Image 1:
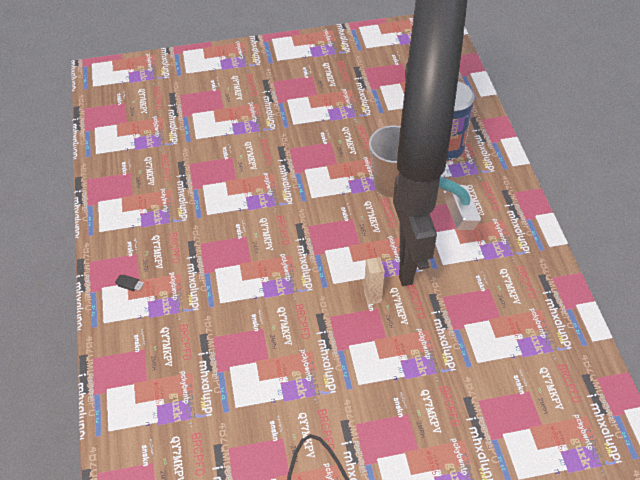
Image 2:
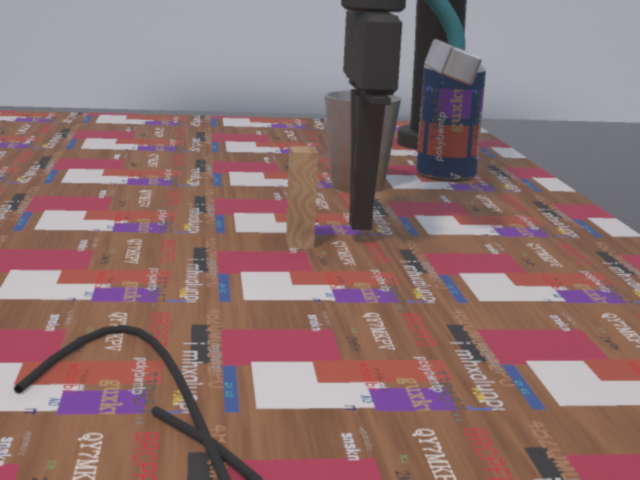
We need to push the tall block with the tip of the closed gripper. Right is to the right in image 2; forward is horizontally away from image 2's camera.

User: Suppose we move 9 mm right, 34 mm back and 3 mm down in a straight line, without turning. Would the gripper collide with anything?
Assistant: No.
